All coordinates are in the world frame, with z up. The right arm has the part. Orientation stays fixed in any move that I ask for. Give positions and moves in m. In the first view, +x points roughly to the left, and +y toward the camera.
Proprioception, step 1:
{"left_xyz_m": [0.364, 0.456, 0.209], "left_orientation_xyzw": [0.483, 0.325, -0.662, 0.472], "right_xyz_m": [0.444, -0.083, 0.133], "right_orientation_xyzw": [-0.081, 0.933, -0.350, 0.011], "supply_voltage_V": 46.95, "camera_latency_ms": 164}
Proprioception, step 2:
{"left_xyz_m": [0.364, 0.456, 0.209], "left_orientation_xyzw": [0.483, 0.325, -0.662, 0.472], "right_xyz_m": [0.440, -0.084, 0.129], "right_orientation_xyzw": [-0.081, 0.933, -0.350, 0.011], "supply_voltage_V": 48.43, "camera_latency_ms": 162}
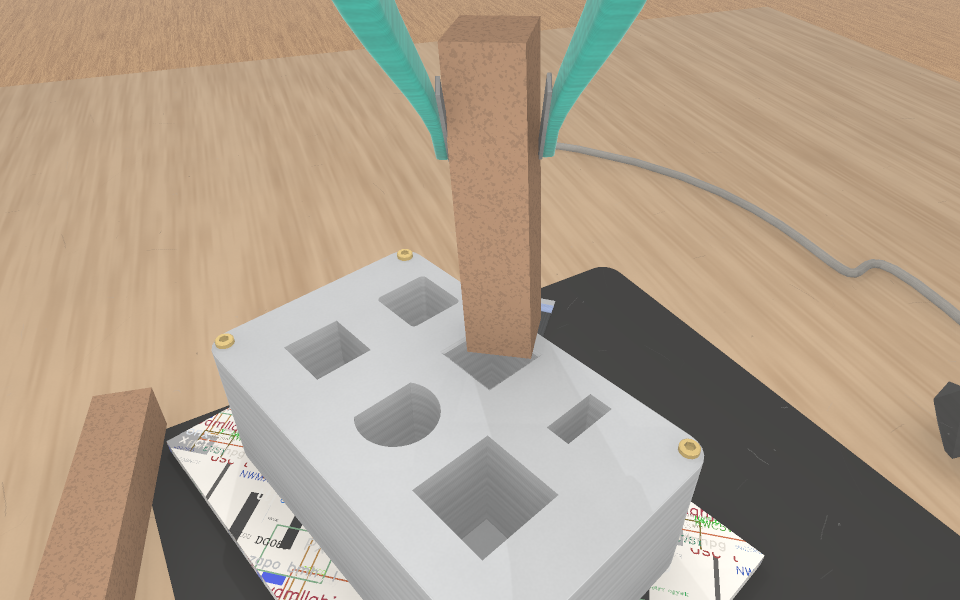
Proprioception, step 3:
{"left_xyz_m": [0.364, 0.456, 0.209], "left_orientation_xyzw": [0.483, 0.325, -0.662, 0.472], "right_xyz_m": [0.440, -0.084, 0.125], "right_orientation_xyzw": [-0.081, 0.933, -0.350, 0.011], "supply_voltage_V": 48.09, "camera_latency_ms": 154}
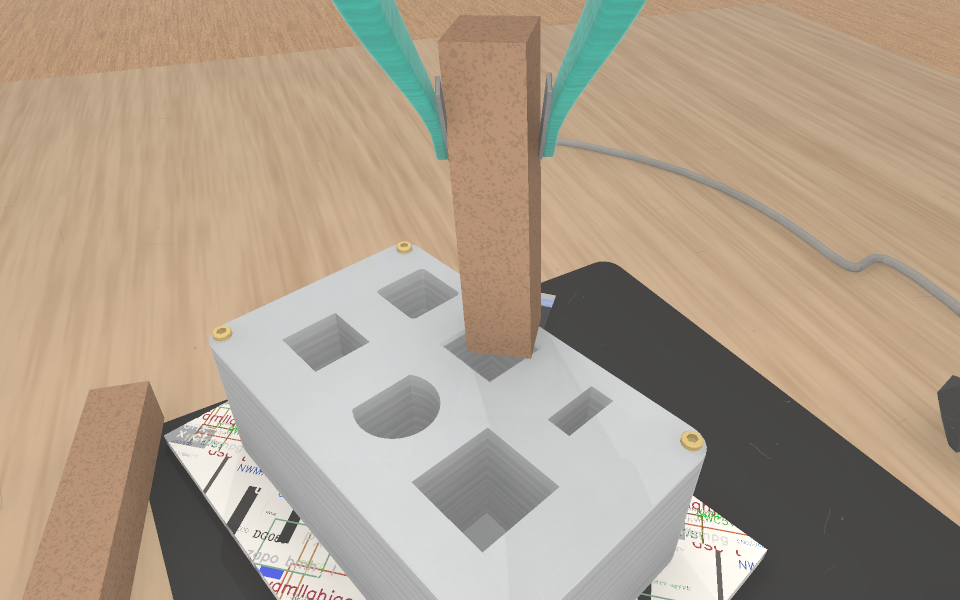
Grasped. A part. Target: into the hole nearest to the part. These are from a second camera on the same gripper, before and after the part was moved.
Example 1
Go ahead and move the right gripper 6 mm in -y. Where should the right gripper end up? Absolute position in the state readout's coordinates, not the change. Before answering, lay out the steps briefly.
Now at [0.440, -0.084, 0.125]
Move by [0.000, -0.006, 0.000]
x: 0.440 + 0.000 = 0.440
y: -0.084 - 0.006 = -0.090
z: 0.125 + 0.000 = 0.125
Answer: [0.440, -0.090, 0.125]
